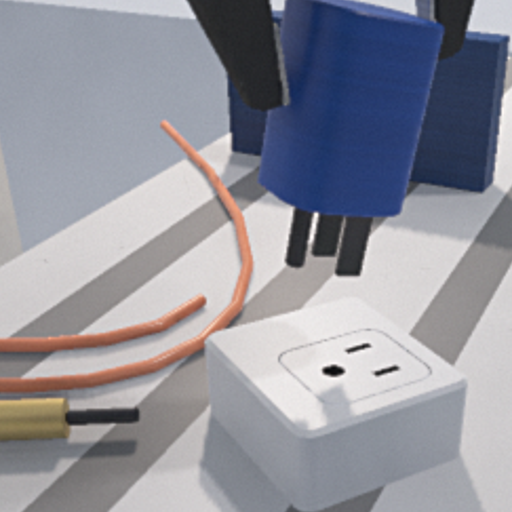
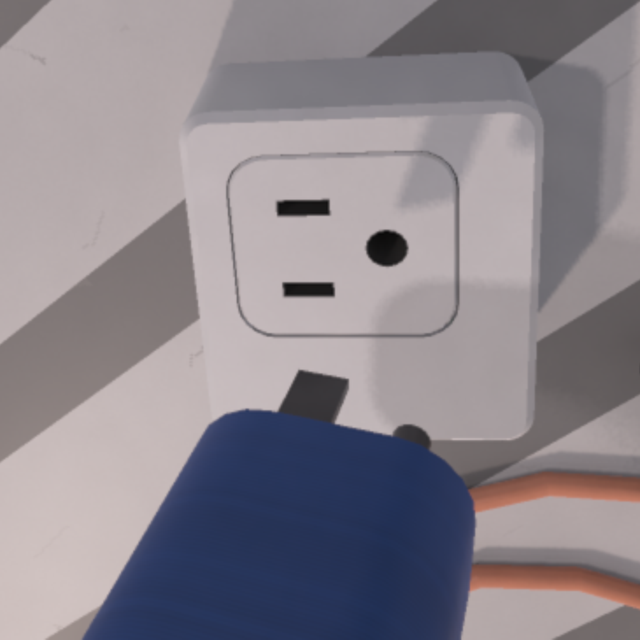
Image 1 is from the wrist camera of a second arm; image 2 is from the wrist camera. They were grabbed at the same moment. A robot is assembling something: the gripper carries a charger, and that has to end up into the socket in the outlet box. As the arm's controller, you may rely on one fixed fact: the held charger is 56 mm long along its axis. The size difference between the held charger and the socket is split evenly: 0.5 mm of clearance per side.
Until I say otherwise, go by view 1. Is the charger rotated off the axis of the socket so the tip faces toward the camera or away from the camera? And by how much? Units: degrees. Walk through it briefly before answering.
If it were straight, the charger would be seen about 66° from end-on
It's seen about 72° from end-on
Its back end leans 72 - 66 = 6° away from the camera, so its tip points toward the camera
So: 6° toward
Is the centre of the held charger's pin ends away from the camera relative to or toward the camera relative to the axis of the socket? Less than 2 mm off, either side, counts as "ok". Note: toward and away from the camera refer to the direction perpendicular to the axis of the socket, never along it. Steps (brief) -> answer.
View 1: tip at [316, 265], socket at [354, 364]
View 2: tip at [364, 428], socket at [343, 249]
Let g be the gap along the axis, d the offset away from view 1's camera, and s the offset to the right in view 1
s ≈ -9.3 mm
In view 1 it looks 23.2 mm out along the axis: 0.86 g + 0.51 d + 0.01 s = 23.2
In view 2 it looks 21.6 mm out along the axis: 0.47 g + 0.8 d - 0.38 s = 21.6
Solving: g = 21.0 mm, d = 10.2 mm
So: away
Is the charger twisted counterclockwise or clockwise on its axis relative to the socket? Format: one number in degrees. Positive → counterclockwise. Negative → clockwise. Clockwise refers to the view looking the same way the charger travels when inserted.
-4
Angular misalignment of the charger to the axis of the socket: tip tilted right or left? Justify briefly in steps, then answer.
Tip at [316, 265]
50 mm back along its center line: [359, 40]
If it were straight, that would be at [315, 38]
The difference has a component of 44.2 px right
At about 4.82 px/mm, that's 44.2 / 4.82 = 9.2 mm
Its back end leans asin(9.2 / 50) = 11° that way, so its tip points left
So: left
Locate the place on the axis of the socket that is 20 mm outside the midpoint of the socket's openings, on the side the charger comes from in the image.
[356, 289]
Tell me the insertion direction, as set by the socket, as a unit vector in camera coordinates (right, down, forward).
[-0.02, 0.81, 0.58]
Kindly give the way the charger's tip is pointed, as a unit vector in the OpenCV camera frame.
[-0.20, 0.85, 0.48]
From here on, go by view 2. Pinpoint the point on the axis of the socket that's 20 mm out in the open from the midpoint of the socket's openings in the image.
[337, 329]
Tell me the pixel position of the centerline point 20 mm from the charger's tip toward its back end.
[321, 543]
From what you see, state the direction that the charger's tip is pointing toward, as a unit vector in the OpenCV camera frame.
[0.35, -0.39, 0.86]
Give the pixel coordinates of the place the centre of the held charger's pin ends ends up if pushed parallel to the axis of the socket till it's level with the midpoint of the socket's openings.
[366, 334]
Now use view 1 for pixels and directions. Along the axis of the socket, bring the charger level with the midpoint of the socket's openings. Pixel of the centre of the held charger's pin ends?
[316, 343]
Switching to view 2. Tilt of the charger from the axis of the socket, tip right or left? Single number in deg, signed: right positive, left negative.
12
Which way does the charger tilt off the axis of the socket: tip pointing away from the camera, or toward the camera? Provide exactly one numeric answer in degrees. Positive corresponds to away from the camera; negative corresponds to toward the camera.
0
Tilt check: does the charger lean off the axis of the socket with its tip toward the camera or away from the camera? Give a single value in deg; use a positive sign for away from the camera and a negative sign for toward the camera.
0
